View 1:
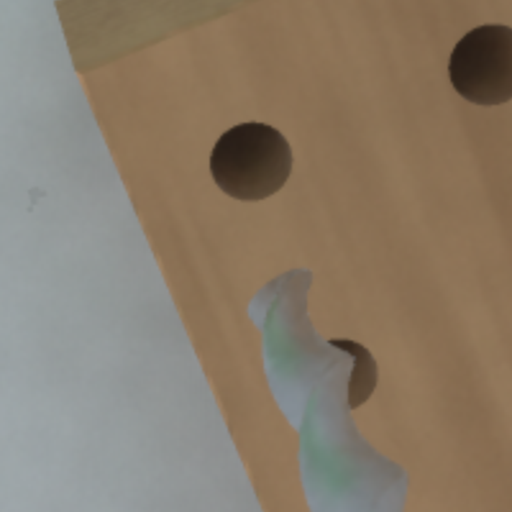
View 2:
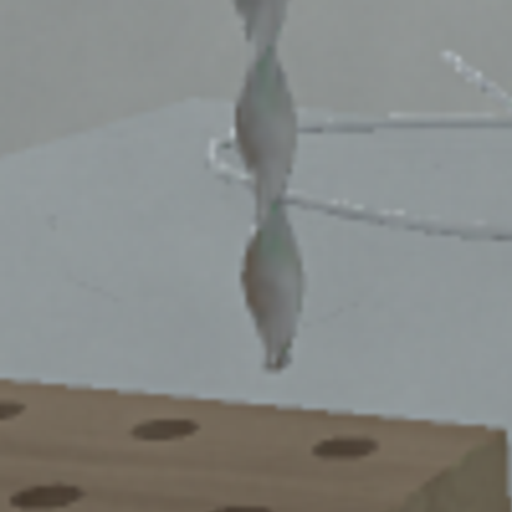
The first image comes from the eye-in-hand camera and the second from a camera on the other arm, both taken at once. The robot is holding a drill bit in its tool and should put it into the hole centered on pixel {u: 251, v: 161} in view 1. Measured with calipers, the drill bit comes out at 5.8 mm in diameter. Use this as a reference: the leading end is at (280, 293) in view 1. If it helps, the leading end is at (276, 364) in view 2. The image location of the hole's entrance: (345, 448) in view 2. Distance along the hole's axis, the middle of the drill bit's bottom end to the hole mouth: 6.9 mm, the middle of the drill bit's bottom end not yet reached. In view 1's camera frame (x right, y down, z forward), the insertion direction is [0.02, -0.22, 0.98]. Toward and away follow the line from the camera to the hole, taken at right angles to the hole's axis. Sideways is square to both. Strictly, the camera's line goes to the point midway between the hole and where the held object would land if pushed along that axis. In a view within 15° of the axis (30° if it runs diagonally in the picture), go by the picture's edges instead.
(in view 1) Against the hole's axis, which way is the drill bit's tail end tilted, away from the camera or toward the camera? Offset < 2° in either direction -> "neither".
neither
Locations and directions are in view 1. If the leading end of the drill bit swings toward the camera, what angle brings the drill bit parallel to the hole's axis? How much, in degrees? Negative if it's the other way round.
0.1
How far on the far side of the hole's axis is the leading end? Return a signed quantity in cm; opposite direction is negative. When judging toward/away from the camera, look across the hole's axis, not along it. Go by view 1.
0.76
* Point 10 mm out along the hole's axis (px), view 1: (277, 201)
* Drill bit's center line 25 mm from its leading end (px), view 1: (348, 465)
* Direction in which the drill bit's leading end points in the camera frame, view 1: [0.07, -0.25, 0.97]
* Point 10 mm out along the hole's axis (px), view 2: (339, 346)
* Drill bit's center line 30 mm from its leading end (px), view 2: (262, 51)
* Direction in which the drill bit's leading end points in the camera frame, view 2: [0.00, 0.98, 0.19]
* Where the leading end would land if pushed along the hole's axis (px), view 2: (281, 433)
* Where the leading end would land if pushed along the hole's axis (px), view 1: (262, 261)
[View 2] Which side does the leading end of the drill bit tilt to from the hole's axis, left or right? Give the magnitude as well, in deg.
Left, 1.2°
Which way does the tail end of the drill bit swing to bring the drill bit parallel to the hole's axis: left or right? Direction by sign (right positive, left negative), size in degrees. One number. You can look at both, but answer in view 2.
-1.2
